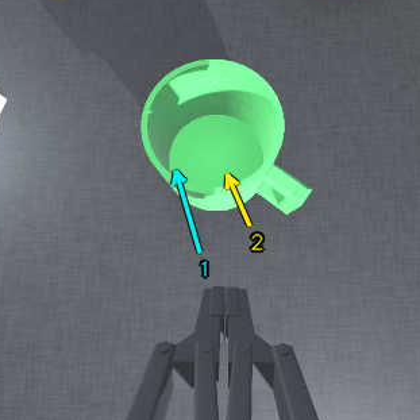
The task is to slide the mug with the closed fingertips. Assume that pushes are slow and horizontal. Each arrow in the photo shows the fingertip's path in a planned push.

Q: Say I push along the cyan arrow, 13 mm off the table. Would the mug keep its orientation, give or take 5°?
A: No.
